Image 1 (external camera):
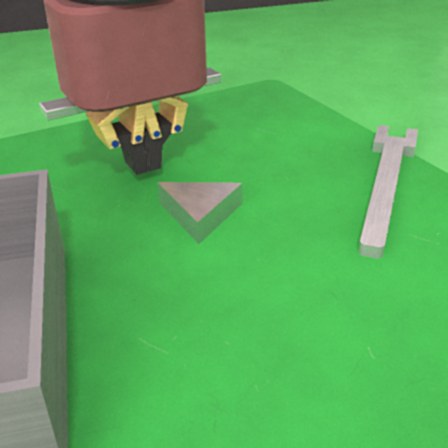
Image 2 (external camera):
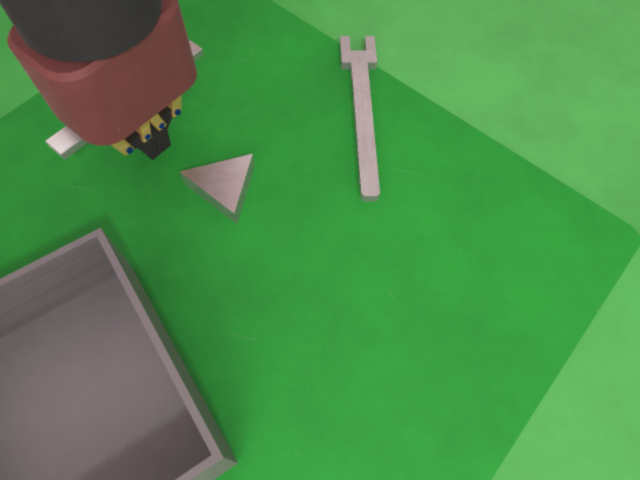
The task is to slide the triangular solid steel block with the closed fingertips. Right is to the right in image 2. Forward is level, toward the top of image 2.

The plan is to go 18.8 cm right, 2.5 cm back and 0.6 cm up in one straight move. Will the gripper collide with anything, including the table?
Yes.
